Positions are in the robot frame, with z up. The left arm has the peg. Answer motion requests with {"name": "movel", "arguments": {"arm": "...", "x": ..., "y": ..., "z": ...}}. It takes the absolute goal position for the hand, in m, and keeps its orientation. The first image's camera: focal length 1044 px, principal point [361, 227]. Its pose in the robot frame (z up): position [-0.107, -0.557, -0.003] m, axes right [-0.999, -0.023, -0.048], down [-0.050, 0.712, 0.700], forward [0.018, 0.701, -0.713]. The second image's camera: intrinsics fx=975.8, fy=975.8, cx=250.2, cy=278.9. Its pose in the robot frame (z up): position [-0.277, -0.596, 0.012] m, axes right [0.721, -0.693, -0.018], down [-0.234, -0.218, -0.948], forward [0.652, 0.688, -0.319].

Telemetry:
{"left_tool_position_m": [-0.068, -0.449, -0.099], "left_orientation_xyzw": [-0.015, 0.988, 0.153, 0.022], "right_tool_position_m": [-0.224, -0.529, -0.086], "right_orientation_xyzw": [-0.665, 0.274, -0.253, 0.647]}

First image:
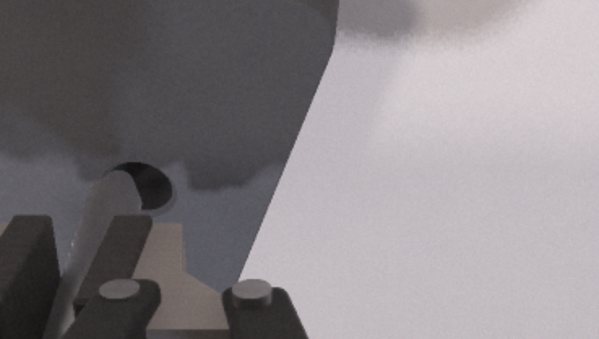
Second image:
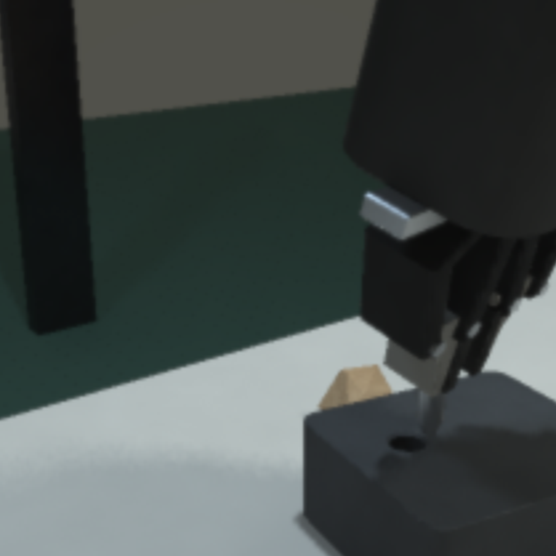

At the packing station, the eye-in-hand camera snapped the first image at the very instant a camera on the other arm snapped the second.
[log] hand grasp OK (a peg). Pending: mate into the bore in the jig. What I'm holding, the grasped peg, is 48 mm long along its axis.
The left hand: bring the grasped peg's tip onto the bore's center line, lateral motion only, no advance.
{"name": "movel", "arguments": {"arm": "left", "x": -0.069, "y": -0.442, "z": -0.099}}
